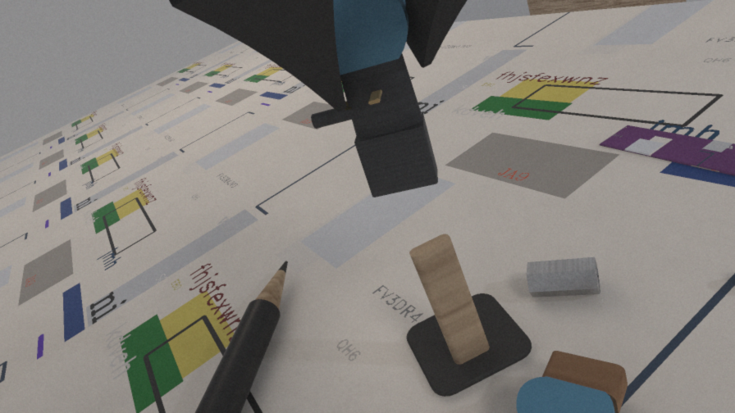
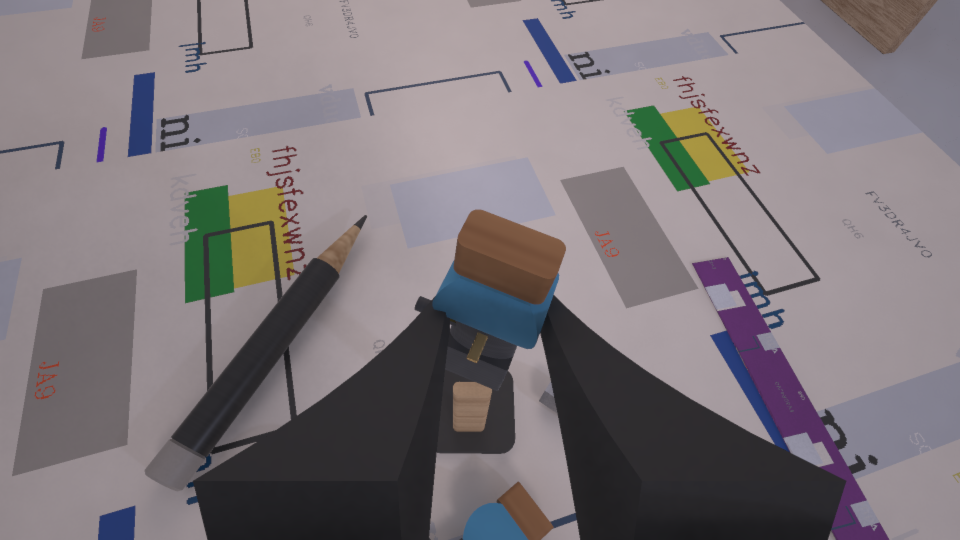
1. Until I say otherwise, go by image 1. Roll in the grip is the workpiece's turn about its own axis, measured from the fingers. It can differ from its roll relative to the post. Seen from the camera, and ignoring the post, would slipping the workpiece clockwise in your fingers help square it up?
No
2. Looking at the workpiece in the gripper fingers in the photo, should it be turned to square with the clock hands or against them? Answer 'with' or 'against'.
against
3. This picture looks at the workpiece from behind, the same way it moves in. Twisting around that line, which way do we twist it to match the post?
Counterclockwise.
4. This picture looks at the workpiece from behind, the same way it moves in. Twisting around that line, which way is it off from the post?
Clockwise.
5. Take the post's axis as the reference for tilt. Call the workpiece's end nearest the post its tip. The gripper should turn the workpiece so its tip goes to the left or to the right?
So the tip goes to the right.
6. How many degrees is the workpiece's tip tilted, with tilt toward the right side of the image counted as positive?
-4.3°
